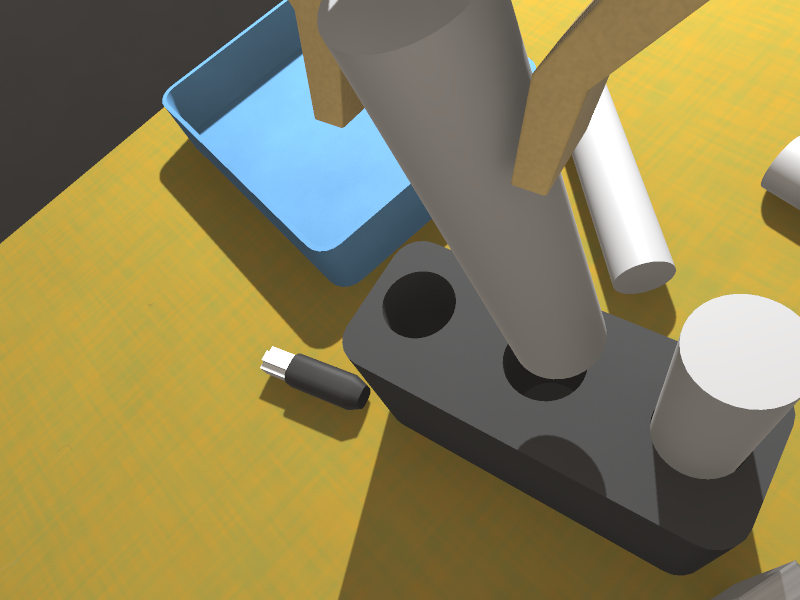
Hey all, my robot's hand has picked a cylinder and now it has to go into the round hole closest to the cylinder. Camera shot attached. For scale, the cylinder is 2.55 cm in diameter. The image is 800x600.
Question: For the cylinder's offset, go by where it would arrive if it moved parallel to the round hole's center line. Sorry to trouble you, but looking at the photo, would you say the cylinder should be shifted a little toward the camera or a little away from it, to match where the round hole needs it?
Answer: away
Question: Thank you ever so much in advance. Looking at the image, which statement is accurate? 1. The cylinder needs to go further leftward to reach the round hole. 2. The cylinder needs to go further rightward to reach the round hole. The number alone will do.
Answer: 1
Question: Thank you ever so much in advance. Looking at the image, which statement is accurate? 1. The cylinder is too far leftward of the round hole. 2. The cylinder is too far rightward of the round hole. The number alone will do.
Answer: 2
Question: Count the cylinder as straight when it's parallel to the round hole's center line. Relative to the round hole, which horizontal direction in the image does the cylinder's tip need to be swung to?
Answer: Left
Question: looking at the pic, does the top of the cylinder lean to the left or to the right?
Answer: left
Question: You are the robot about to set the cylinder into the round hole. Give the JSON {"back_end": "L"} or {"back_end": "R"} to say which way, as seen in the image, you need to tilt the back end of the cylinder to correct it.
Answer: {"back_end": "R"}
